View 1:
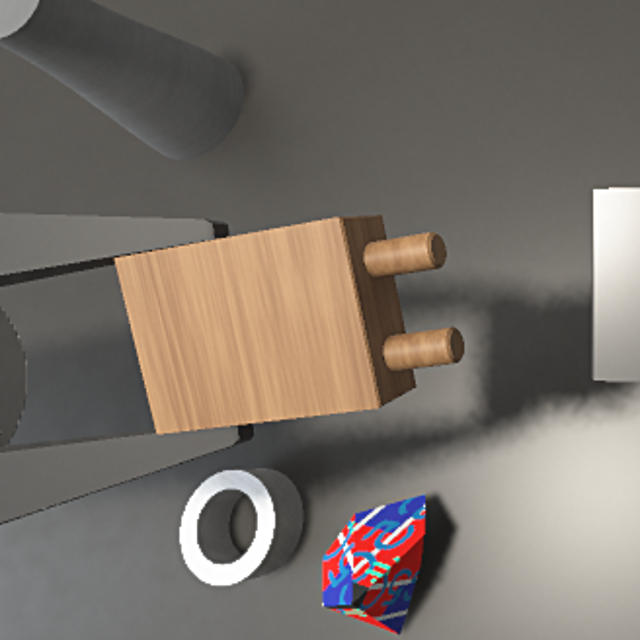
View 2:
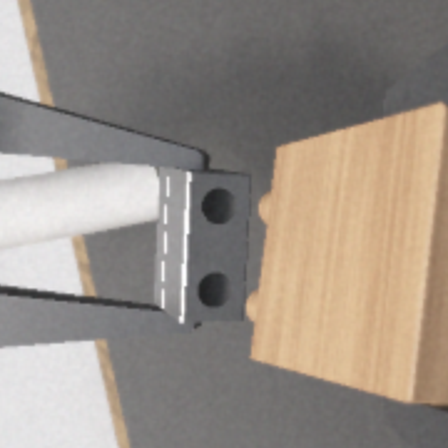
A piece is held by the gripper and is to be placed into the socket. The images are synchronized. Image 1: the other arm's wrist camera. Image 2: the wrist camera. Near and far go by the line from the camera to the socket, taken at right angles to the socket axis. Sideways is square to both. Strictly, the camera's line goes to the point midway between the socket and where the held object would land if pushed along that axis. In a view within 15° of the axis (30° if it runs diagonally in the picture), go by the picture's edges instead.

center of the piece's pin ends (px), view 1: x=448, y=297
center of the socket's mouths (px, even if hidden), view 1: x=601, y=284
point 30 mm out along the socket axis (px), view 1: x=453, y=284
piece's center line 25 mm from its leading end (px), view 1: x=336, y=314
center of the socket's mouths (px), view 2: x=217, y=248
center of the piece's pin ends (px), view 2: x=269, y=257
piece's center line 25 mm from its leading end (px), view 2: x=326, y=257
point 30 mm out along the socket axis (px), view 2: x=266, y=269
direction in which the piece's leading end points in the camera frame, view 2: [-0.51, -0.01, 0.86]
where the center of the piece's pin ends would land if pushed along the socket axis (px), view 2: x=217, y=237
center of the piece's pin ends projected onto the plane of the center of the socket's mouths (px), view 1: x=601, y=298
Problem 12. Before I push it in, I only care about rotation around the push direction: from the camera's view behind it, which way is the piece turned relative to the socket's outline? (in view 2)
Clockwise
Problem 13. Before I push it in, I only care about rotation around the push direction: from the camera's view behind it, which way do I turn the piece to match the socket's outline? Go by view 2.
Counterclockwise
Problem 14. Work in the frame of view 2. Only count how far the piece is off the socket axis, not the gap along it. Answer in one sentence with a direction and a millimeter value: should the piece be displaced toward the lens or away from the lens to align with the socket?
It should be displaced 1.0 mm away from the lens.
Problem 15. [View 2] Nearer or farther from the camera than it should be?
nearer
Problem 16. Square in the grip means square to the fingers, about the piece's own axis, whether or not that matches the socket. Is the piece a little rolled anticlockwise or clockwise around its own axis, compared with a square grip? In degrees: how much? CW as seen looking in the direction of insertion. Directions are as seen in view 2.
clockwise, 7°
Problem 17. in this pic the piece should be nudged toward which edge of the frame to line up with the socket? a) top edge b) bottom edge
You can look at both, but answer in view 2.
b
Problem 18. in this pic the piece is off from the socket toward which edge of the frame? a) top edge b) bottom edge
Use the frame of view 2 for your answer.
a
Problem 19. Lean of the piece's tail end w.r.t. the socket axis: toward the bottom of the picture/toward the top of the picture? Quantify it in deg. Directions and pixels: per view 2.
up, 8°
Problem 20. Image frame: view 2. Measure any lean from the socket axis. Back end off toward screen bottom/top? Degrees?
Toward screen top, 8°
